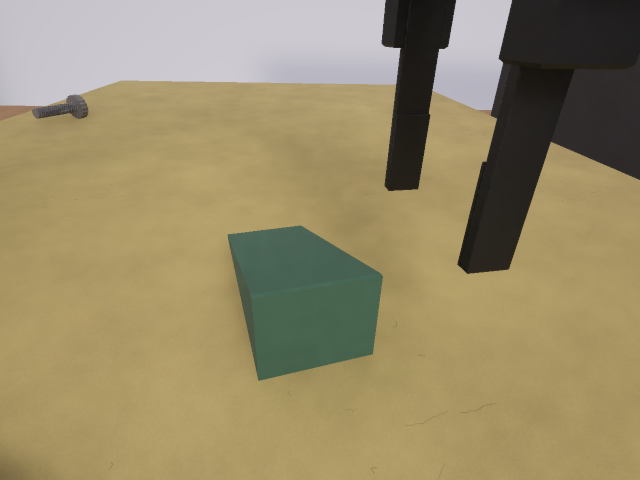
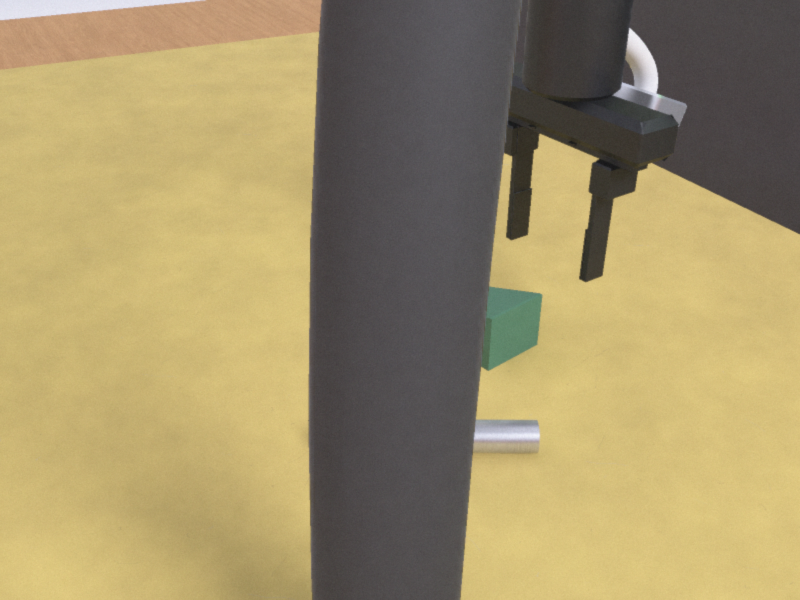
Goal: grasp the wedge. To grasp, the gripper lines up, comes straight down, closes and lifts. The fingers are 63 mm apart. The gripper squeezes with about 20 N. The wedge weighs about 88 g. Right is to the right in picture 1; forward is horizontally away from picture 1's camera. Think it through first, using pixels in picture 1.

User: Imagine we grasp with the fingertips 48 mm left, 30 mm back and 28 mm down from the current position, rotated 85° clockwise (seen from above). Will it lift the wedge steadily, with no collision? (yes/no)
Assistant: Open fingertips: [222, 339] and [390, 309]
Their height above the table: 17 mm
Way in: clear.
The fingers overlap it by 20 mm from their tips.
Width at the pads: 44 mm
Once gripped, the pads press on it head-on.
Weight: about 88 g
Center of mass: [292, 281], 35 mm horizontally from the middle of where it's gripped
The pads can hold that.
Answer: yes
